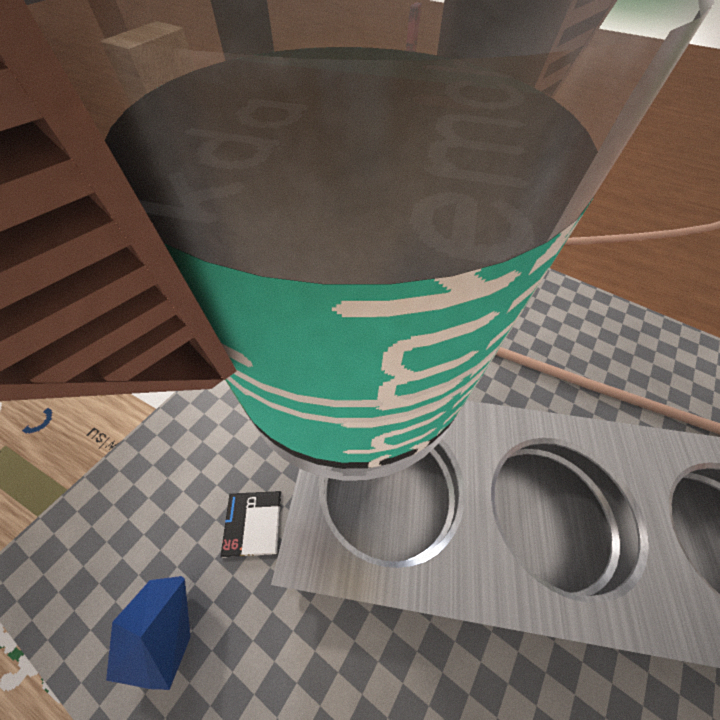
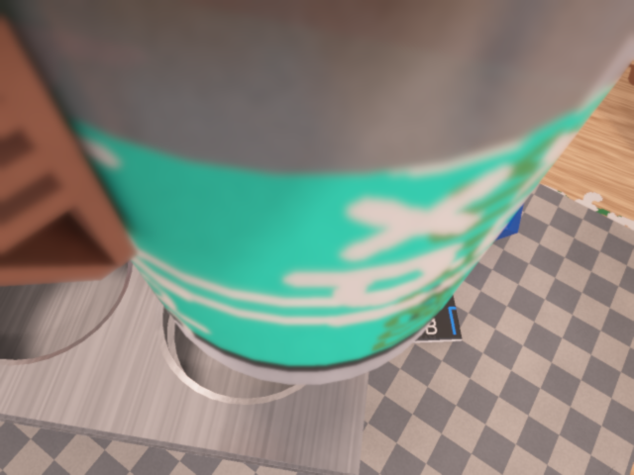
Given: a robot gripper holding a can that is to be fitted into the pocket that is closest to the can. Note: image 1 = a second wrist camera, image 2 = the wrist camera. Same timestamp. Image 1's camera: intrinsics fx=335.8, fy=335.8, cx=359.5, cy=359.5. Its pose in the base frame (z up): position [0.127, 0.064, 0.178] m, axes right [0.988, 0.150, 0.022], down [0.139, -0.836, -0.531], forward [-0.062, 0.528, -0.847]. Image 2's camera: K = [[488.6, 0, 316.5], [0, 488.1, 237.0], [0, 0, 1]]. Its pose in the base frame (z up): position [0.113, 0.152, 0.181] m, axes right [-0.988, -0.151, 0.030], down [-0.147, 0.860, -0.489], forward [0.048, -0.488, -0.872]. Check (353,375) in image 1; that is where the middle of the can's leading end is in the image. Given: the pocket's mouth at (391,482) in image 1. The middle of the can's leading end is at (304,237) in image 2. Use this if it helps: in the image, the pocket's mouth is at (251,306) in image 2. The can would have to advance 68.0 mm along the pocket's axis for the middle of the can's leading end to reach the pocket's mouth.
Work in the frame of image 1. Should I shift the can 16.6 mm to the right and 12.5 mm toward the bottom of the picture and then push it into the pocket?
Yes. It's already straight, so go ahead.
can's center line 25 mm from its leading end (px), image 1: (353,312)
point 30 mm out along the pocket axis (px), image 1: (400,462)
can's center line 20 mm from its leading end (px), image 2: (305,175)
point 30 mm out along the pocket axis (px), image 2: (241,264)
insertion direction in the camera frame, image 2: [-0.03, 0.49, 0.87]
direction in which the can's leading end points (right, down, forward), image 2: [-0.03, 0.47, 0.88]
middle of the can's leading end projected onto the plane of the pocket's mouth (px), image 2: (302,344)
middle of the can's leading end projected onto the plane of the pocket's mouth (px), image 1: (352,452)
